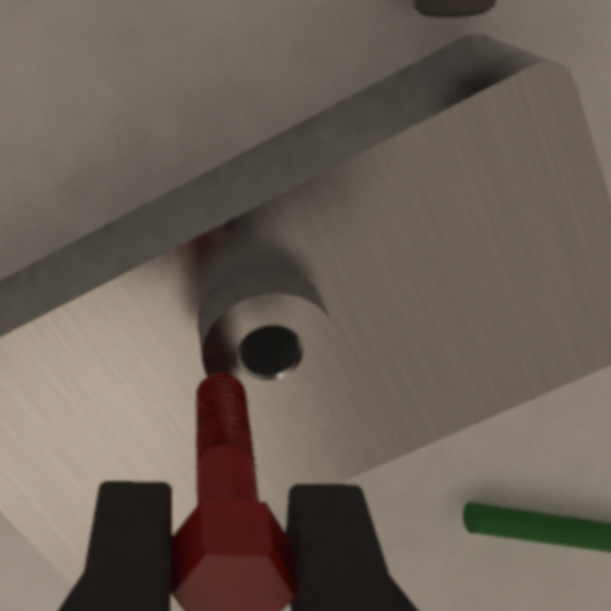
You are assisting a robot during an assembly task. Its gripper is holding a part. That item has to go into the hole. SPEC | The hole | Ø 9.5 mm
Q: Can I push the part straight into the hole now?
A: Not yet. Swing the part's back end 3 degrees right and 4 degrees to the far side, pivoting on its leading end. Move the part 8.8 mm right and 3.1 mm to the near side. Then slide it straight in.
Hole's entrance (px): (270, 353)
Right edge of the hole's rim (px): (300, 346)
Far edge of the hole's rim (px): (274, 377)
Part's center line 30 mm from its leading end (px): (231, 556)
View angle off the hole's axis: 38 degrees
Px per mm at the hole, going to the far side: 5.2
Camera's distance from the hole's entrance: 10.8 cm
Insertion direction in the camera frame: [-0.06, -0.40, 0.91]
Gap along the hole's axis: 3.2 mm
